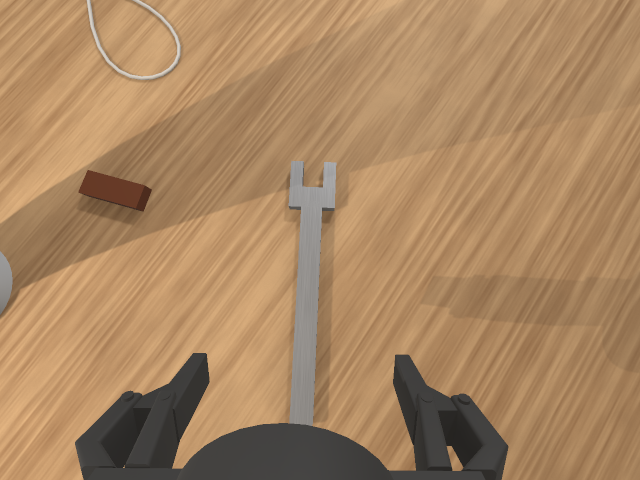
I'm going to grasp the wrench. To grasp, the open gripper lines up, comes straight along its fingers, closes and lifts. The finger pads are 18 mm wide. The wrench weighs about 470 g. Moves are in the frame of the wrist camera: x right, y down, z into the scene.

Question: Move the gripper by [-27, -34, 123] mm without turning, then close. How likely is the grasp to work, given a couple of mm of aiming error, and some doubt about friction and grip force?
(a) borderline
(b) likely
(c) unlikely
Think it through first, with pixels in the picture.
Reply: Open fingertips: [228, 274] and [332, 275]
Their height above the table: 7 mm
Way in: clear.
The fingers overlap it by 10 mm from their tips.
Width at the pads: 19 mm
Once gripped, the pads press on it head-on.
Weight: about 470 g
Center of mass: [308, 273]
The pads can hold that.
Answer: b
